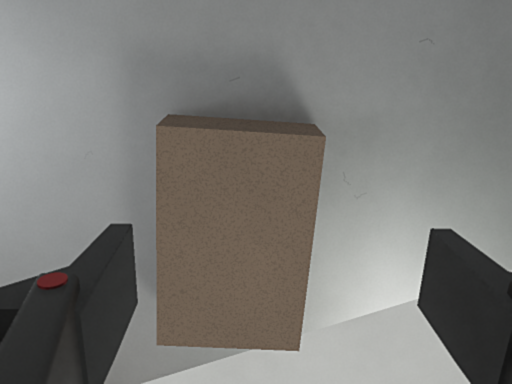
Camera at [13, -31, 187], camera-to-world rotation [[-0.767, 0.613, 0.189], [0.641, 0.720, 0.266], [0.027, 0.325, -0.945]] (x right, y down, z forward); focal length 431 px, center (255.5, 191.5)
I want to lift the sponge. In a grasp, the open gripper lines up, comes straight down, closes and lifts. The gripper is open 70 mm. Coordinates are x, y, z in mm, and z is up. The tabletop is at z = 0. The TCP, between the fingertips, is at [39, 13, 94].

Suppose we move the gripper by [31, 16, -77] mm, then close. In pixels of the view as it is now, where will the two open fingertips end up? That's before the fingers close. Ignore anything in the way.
[153, 244] and [314, 247]

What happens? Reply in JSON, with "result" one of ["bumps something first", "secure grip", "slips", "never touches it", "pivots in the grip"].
{"result": "secure grip"}
